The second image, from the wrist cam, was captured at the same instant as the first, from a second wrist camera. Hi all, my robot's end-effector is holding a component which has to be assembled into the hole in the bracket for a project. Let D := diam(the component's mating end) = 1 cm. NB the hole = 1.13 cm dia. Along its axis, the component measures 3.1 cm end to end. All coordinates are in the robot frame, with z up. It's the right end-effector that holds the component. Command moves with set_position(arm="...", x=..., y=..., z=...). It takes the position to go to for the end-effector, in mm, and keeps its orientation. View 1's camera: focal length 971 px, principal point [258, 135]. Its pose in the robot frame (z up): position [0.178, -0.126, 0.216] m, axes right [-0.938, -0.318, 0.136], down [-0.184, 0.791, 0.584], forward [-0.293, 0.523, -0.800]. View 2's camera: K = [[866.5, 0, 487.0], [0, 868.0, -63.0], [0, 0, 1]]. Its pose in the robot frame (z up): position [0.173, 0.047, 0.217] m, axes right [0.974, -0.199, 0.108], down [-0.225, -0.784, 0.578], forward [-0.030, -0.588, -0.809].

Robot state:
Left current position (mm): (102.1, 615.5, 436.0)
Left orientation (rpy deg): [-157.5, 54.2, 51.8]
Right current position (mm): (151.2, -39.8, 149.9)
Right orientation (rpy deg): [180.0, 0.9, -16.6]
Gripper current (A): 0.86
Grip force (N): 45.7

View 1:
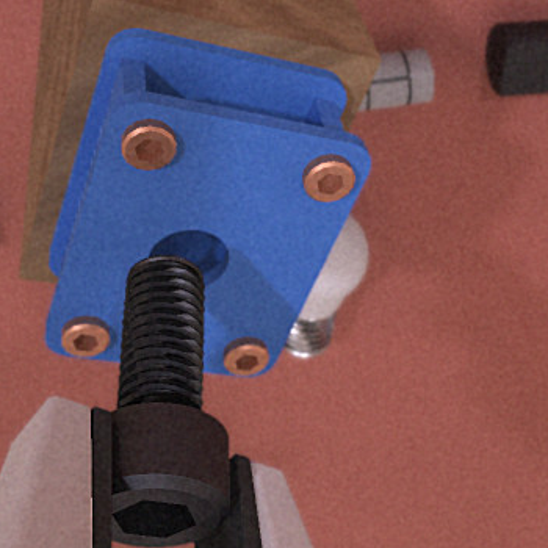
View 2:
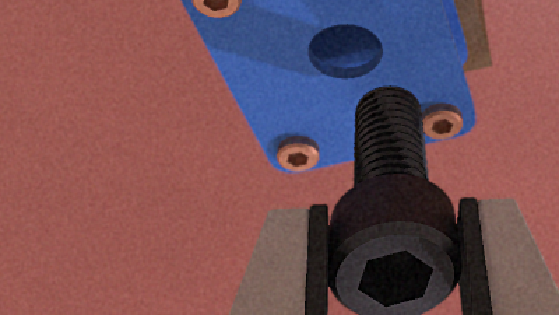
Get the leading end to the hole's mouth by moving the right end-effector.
set_position(arm="right", x=146.0, y=-34.9, z=140.6)
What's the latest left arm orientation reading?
[-157.5, 54.2, 51.8]
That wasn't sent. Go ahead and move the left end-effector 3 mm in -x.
set_position(arm="left", x=99.1, y=615.5, z=436.0)
